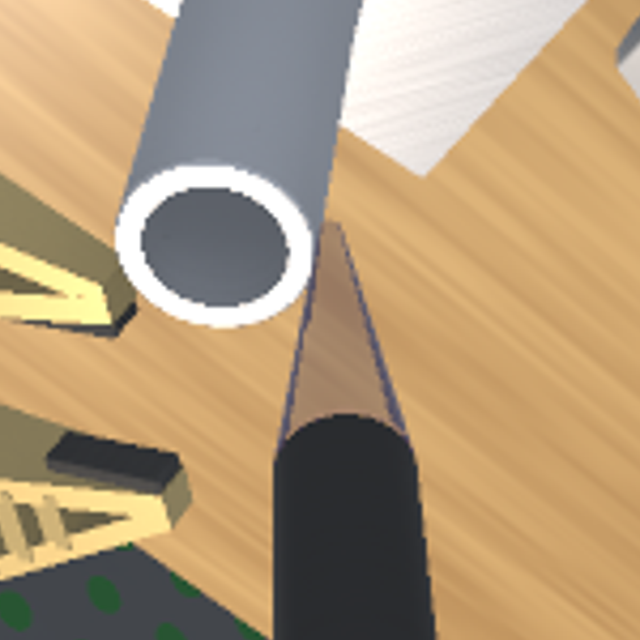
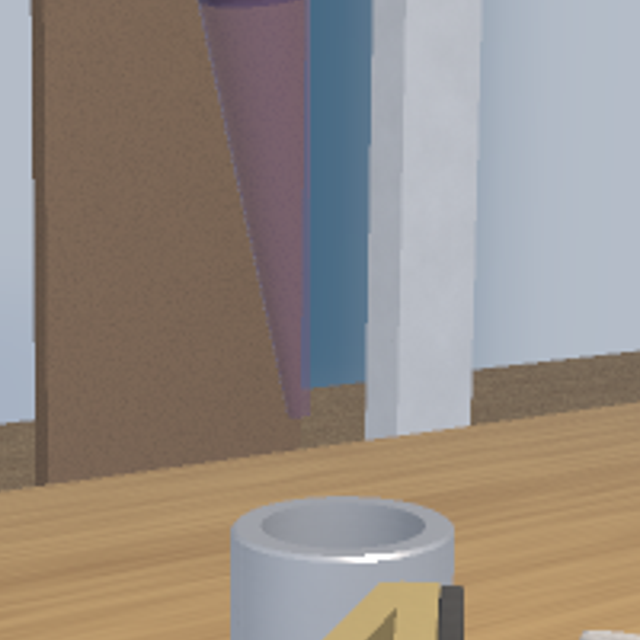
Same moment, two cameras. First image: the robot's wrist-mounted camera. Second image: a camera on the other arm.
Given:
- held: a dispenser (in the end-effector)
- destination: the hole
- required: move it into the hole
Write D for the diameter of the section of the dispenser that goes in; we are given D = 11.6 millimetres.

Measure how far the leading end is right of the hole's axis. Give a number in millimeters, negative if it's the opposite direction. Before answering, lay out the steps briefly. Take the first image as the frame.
Leading end at [330, 230], hole at [214, 248]
Gap along the axis ≈ 7.3 mm
Pushed straight in, it lands at [337, 188]
Its miss has a component of 108.7 px right
Scale that way ≈ 9.83 px/mm
Offset = 108.7 / 9.83 = 11.1 mm
=> 11.1
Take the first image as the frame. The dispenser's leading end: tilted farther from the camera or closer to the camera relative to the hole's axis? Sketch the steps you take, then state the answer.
If it were straight, the dispenser would be seen about 36° from end-on
It's seen about 26° from end-on
Its back end leans 36 - 26 = 10° closer to the camera, so its leading end points farther from the camera
=> farther
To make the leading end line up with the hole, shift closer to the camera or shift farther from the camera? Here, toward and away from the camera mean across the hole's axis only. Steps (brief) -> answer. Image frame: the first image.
The first image: leading end at [330, 230], hole at [214, 248]
The second image: leading end at [299, 416], hole at [343, 524]
Let g be the gap along the axis, d the offset away from the first image's camera, and s the offset to the right in the first image
s ≈ 11.1 mm
In the first image it looks -4.2 mm out along the axis: 0.6 g + 0.8 d - 0.03 s = -4.2
In the second image it looks 11.0 mm out along the axis: 0.96 g - 0.12 d + 0.25 s = 11.0
Solving: g = 7.3 mm, d = -10.3 mm
=> farther
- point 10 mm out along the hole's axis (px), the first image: [201, 306]
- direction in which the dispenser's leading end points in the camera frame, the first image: [0.00, -0.49, 0.87]
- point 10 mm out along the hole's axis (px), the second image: [345, 421]
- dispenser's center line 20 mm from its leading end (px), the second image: [278, 223]
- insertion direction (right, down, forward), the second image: [-0.03, 0.99, 0.13]
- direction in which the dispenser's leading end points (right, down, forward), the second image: [0.11, 0.99, -0.01]
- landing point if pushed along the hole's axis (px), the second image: [298, 485]
